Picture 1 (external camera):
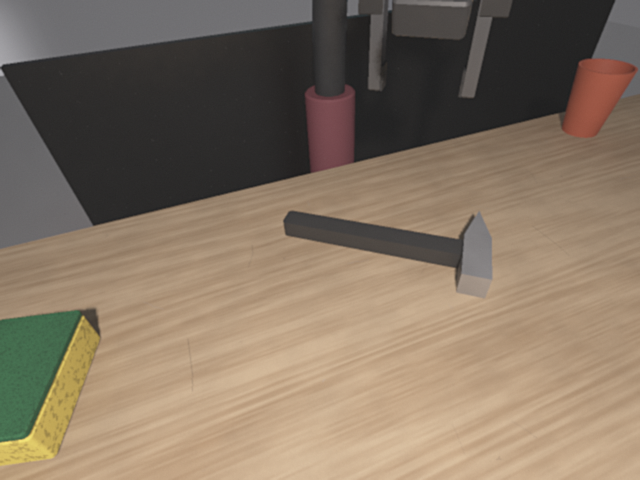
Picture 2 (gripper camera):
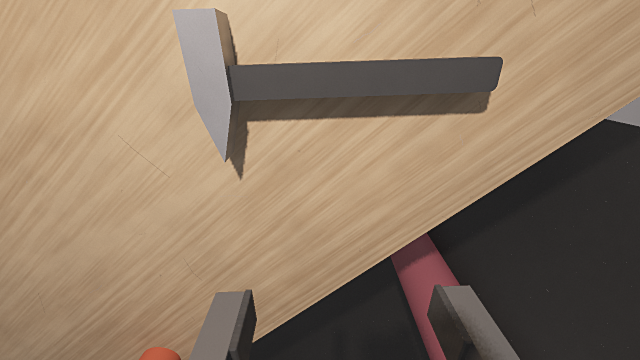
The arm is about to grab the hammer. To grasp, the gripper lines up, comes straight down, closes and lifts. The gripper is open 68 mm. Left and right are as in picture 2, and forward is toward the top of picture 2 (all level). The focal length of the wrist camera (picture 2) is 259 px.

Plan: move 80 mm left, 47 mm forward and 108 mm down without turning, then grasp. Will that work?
No

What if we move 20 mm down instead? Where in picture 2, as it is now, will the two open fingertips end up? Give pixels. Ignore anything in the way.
(263, 266) and (412, 262)

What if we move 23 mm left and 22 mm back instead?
(206, 341) and (367, 336)
